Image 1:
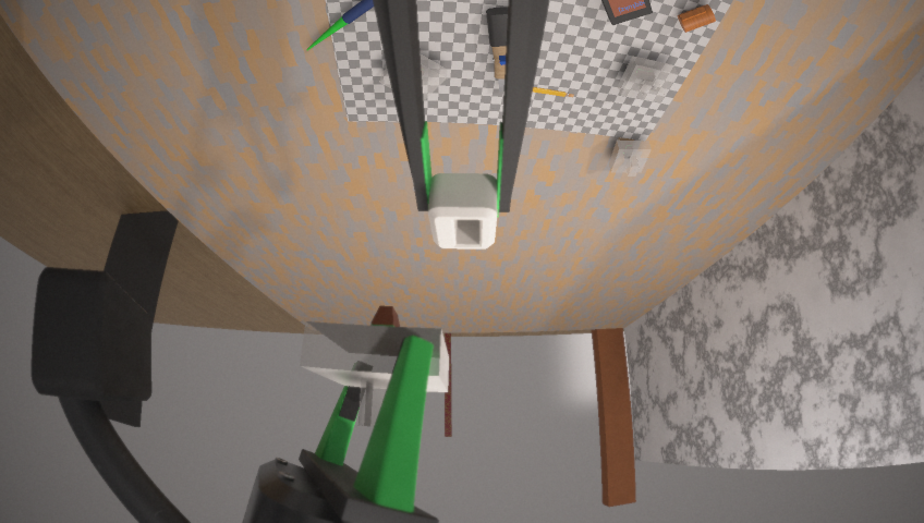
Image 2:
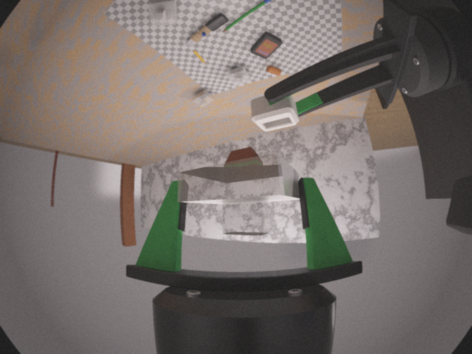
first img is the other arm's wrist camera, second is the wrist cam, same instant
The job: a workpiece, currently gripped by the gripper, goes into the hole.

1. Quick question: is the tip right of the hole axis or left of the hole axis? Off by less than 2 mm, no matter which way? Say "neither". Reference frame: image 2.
left

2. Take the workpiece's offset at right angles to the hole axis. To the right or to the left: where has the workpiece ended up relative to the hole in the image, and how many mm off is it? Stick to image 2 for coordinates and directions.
To the left, 21.7 mm

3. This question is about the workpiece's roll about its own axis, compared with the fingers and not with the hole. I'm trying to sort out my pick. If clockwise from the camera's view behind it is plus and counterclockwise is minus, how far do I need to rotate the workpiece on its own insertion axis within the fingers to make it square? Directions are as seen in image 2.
28°

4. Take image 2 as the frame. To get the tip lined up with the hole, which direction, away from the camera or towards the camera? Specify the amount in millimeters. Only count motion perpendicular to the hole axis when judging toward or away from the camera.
21.9 mm away

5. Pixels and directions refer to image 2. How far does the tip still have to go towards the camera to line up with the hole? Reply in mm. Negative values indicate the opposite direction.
-21.9

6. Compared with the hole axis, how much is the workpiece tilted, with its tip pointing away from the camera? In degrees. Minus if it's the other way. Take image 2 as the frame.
0
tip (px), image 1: (389, 310)
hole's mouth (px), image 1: (467, 234)
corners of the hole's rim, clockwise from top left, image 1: (453, 220), (480, 221), (479, 246), (456, 246)
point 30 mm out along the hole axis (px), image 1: (464, 315)
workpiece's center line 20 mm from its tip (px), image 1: (384, 364)
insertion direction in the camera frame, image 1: [0.02, -0.91, 0.41]
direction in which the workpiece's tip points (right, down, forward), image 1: [0.02, -0.91, 0.42]
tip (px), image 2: (242, 150)
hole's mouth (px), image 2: (277, 123)
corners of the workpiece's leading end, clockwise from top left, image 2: (231, 151), (250, 146), (254, 149), (235, 153)
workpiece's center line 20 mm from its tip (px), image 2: (244, 188)
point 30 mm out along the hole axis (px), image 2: (281, 165)
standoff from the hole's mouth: 25.6 mm
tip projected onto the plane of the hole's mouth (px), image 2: (240, 109)
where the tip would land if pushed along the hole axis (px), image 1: (395, 247)

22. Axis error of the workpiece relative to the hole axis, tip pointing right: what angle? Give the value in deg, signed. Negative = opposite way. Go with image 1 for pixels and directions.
0
